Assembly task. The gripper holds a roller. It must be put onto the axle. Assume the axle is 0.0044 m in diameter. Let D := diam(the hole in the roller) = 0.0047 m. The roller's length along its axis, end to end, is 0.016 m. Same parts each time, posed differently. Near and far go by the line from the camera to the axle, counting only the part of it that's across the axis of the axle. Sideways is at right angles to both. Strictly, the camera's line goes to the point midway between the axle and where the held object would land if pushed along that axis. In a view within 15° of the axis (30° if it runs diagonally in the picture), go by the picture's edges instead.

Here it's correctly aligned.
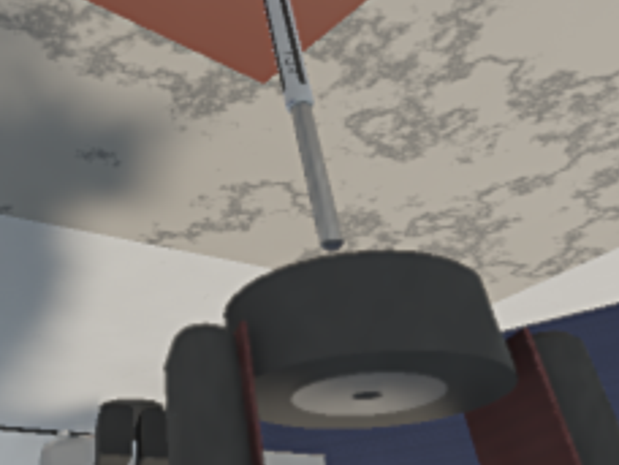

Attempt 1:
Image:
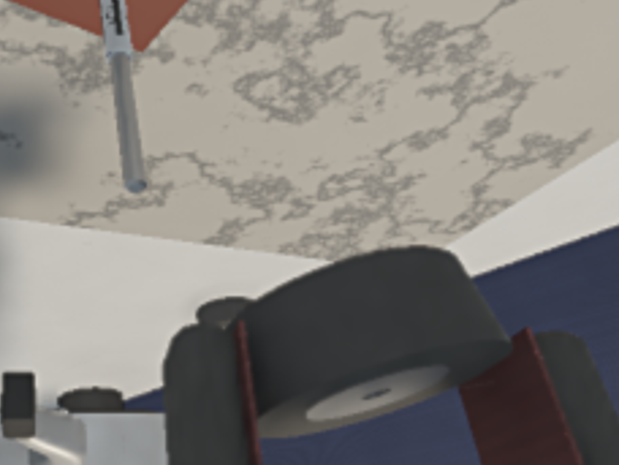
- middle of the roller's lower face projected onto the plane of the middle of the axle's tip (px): x=301, y=197

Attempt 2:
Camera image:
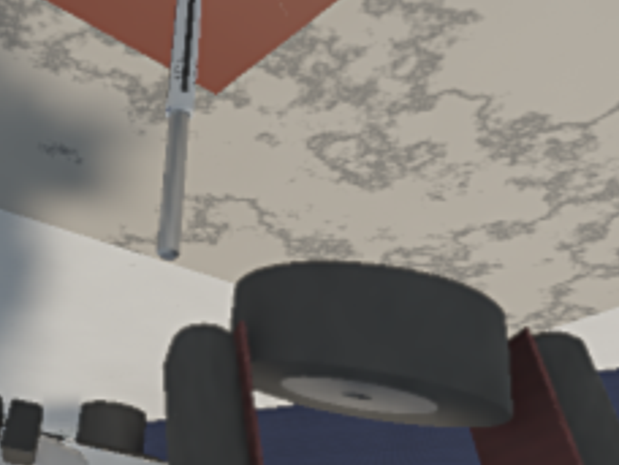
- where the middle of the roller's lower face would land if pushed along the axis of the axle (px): x=357, y=281
